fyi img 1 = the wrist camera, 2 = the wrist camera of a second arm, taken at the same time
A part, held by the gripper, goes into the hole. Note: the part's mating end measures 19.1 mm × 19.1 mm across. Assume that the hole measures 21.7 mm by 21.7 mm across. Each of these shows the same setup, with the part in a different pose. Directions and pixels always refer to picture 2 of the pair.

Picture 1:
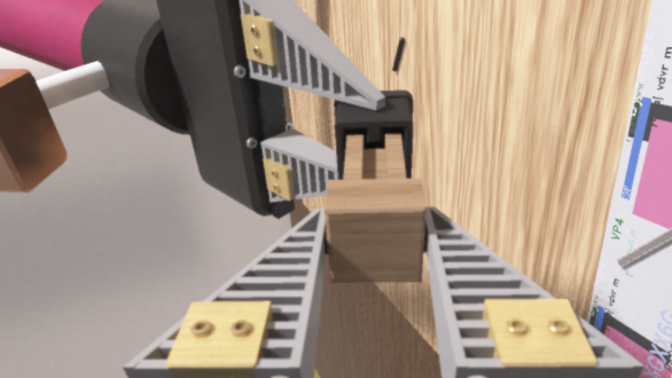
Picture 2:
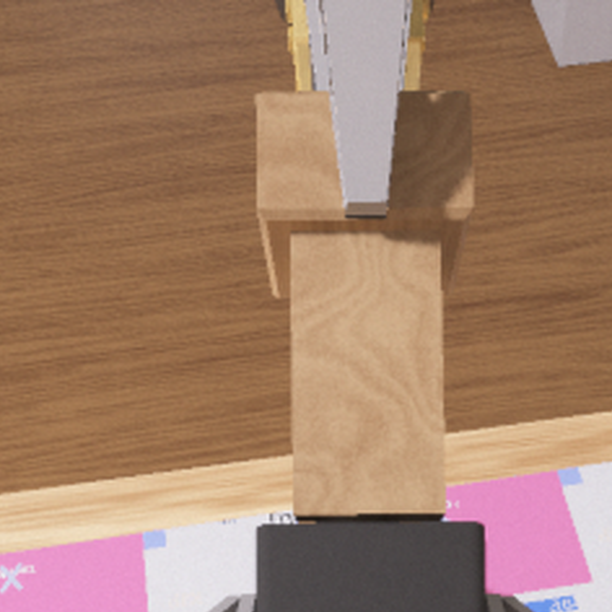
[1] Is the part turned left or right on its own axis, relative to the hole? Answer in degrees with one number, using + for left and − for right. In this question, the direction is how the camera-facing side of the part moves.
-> 0.0
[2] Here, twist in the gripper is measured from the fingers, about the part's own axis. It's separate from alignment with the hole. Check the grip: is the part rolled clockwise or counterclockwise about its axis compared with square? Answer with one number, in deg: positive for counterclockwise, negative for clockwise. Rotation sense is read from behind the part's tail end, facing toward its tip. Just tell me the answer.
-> 0.0
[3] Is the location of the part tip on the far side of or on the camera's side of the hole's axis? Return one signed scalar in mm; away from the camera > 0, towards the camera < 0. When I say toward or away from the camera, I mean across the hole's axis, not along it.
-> 0.0
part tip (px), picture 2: [368, 527]
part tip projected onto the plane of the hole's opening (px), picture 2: [368, 541]
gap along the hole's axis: 1.8 mm

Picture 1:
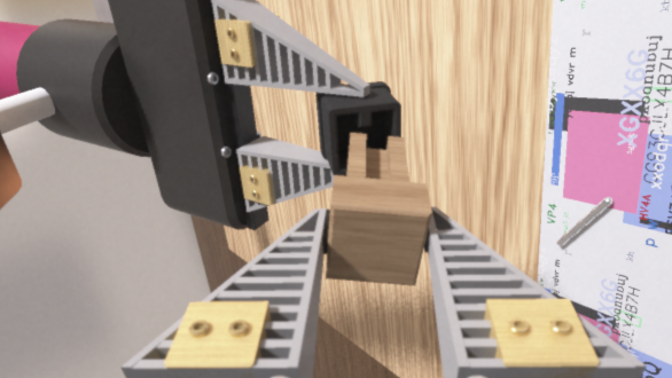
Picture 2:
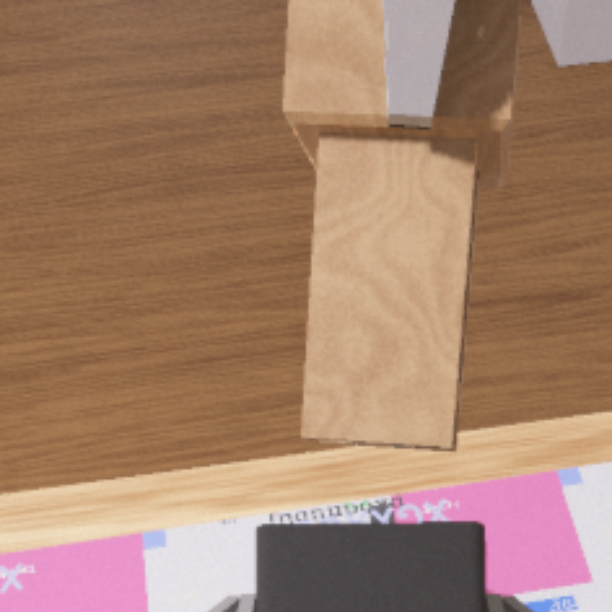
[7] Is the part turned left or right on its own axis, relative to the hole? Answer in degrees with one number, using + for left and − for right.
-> 7.2
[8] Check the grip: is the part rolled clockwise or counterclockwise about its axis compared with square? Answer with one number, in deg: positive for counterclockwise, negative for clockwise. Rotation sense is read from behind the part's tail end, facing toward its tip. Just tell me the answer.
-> -7.2
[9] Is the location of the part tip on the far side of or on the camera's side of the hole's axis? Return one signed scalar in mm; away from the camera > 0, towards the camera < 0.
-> 0.2
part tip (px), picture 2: [383, 445]
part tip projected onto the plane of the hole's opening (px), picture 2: [384, 541]
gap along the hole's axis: 13.0 mm

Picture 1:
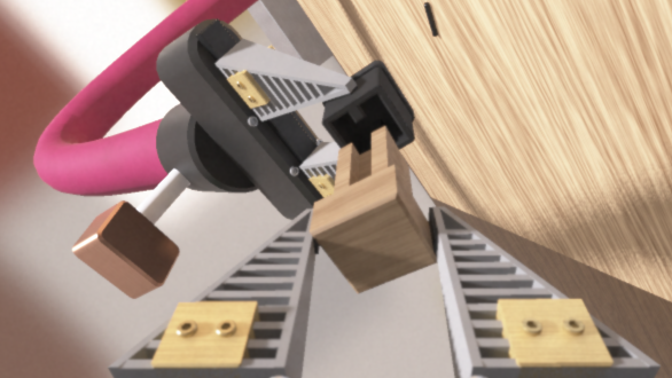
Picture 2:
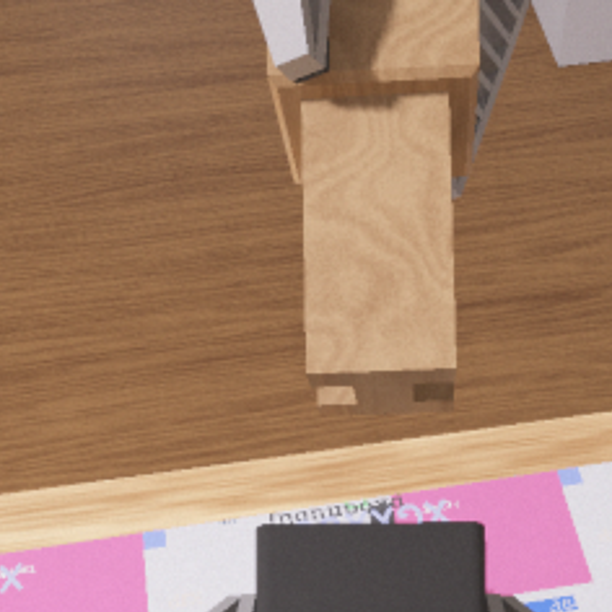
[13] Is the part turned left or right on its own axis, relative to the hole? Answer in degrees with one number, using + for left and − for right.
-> 4.2
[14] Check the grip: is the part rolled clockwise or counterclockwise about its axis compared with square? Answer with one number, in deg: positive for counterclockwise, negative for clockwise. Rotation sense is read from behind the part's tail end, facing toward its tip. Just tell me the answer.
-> 27.6
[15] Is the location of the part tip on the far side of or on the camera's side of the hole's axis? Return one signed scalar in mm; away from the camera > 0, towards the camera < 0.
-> 1.0
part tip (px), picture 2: [384, 394]
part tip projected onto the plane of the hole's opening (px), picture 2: [386, 542]
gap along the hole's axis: 20.3 mm

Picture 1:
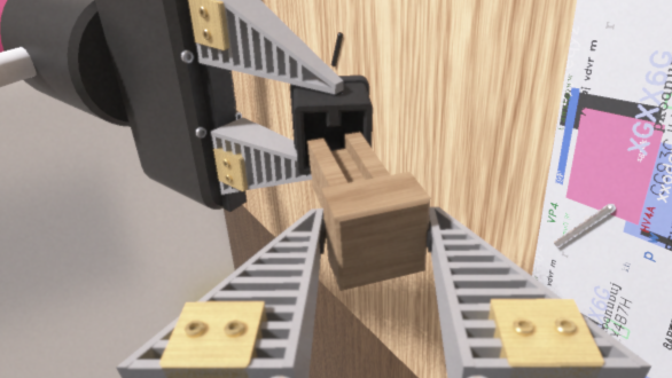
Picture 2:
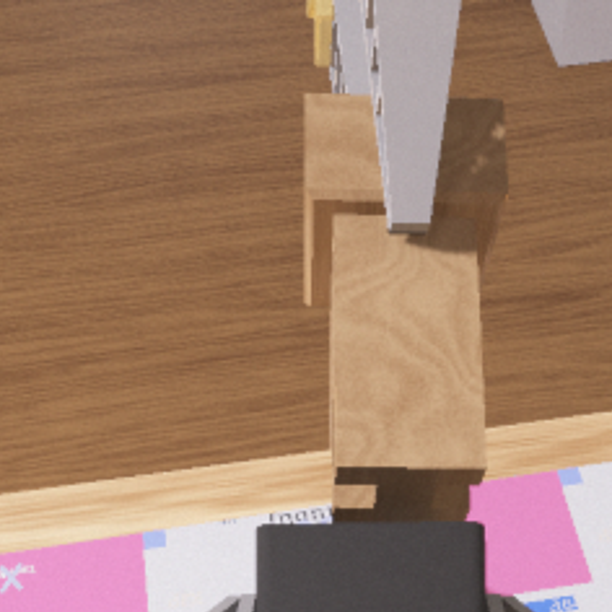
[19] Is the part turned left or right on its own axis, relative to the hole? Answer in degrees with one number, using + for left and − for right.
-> -2.7
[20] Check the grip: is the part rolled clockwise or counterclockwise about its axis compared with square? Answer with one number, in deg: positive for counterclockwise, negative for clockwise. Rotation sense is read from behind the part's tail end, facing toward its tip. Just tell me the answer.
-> -0.1
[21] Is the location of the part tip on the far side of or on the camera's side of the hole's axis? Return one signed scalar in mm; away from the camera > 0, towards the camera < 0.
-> 0.3
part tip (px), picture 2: [404, 496]
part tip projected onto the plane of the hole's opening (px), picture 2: [405, 540]
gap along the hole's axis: 5.9 mm

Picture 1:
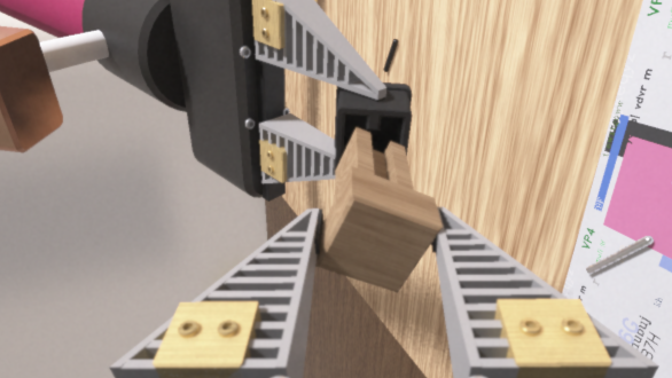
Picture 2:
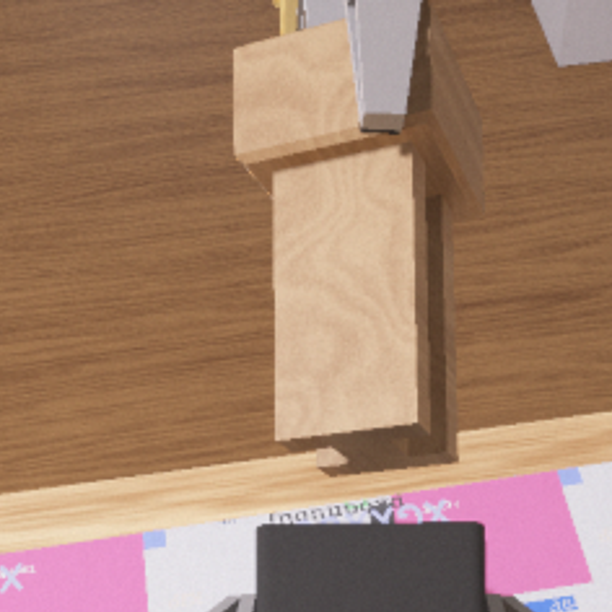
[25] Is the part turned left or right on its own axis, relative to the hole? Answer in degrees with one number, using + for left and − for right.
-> 20.8
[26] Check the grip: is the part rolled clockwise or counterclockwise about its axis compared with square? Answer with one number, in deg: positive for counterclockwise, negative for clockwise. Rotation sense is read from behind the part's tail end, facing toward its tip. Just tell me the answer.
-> -26.1
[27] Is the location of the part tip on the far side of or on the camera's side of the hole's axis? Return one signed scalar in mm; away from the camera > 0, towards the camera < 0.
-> -1.0
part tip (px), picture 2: [370, 452]
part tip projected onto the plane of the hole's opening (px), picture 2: [371, 540]
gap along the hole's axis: 11.8 mm
